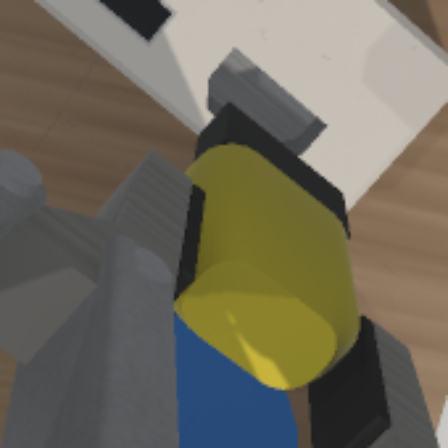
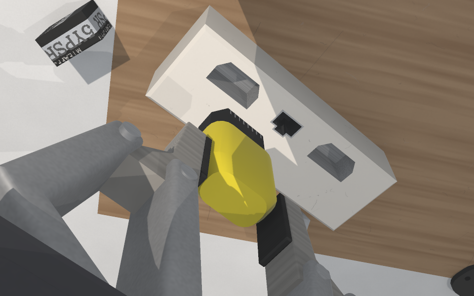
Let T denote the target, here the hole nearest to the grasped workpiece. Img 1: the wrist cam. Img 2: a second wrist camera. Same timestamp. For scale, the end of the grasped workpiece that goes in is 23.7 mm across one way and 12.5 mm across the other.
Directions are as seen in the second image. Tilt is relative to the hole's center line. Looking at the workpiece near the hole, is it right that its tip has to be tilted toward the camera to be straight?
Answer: Yes
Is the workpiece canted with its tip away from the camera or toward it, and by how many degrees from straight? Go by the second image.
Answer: Tip away from the camera, 8°
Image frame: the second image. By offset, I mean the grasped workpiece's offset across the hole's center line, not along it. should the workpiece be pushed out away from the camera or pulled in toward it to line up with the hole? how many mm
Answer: pushed out away from the camera, 1.6 mm
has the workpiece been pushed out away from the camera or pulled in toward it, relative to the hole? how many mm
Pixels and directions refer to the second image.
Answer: pulled in toward the camera, 1.6 mm
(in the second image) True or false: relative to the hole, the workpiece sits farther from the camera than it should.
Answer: False
